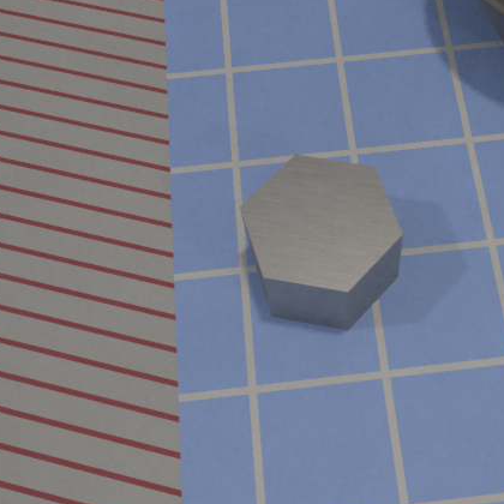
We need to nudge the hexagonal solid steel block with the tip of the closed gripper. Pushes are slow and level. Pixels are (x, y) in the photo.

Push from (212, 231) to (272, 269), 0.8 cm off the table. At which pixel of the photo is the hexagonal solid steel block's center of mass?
(322, 243)

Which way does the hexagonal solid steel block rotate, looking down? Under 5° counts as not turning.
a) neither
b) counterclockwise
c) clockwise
b
